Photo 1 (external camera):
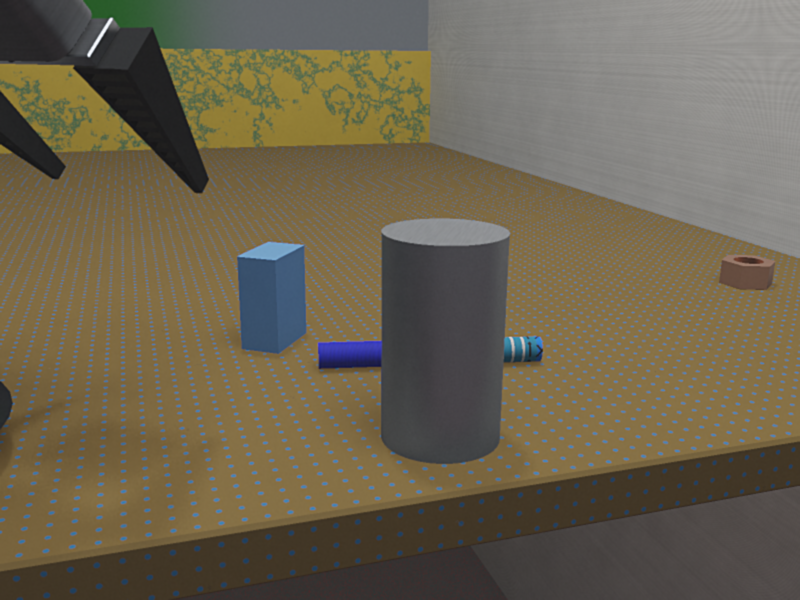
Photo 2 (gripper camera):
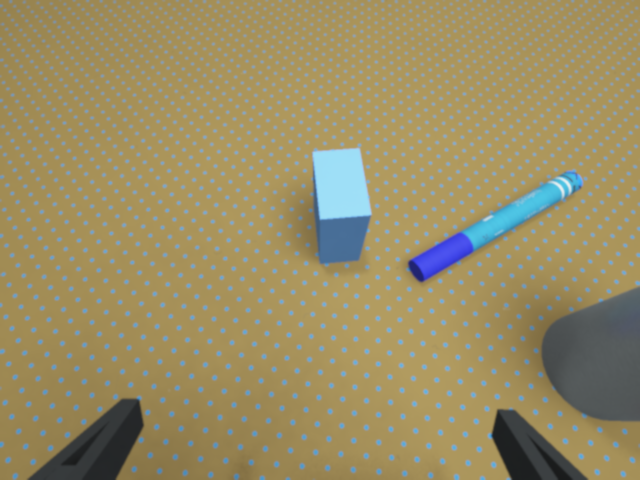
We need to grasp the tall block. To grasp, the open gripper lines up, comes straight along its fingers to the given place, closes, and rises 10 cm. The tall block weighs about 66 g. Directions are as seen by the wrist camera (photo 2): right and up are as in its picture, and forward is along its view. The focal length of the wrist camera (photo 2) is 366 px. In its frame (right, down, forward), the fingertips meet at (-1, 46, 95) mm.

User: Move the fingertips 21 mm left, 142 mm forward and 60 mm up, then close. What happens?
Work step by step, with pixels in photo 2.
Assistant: Open fingertips: (216, 217) and (357, 220)
Their height above the table: 21 mm
Way in: a finger hits the tall block at (362, 229).
Answer: A finger hits the tall block on the way in.
